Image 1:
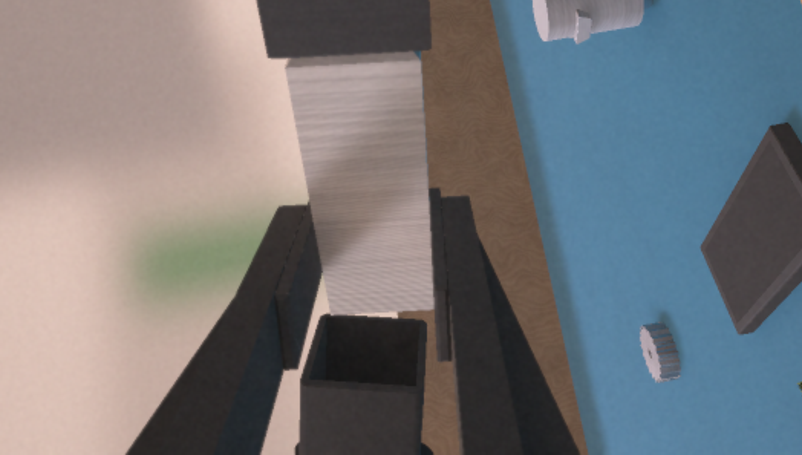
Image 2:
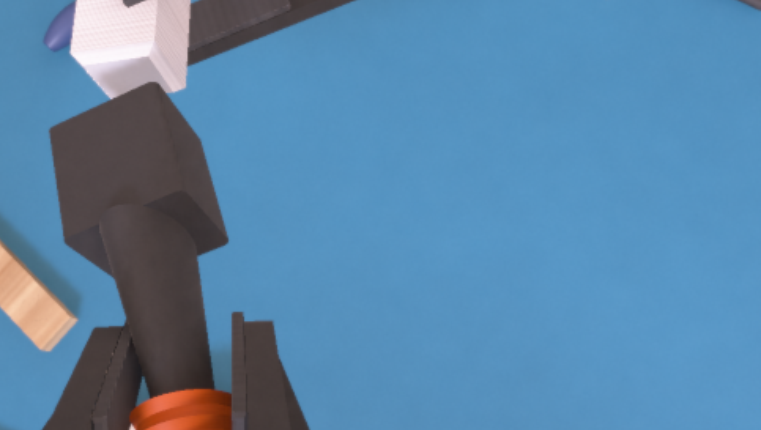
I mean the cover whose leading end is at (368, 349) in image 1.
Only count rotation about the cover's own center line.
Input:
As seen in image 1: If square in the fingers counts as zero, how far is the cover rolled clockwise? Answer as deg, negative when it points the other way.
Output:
+18.7
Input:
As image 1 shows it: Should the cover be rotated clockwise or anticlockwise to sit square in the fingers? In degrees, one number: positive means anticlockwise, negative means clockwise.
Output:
+18.7
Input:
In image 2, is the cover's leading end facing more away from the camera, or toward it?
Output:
away
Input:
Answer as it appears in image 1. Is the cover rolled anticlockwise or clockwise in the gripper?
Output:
clockwise
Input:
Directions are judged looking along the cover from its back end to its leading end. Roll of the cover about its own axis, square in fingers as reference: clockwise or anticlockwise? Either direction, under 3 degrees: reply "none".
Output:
anticlockwise
